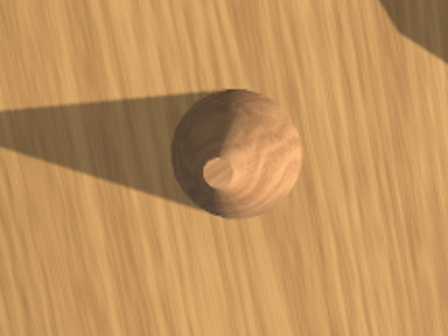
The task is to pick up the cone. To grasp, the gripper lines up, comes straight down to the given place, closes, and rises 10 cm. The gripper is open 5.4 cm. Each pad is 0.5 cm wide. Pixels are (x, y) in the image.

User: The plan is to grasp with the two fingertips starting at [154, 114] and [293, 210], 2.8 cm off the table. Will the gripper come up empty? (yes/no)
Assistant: no
